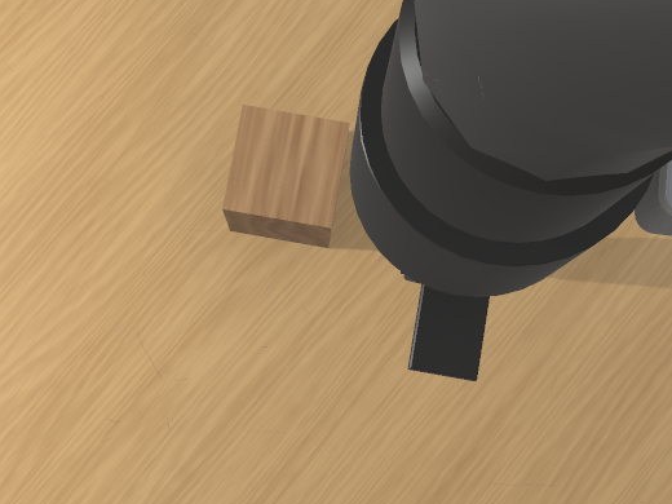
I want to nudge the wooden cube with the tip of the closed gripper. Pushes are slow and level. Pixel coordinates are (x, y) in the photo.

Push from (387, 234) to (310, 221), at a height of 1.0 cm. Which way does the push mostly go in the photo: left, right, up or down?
left

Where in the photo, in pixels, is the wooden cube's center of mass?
(287, 179)

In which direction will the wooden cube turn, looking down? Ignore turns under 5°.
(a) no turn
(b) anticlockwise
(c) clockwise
c
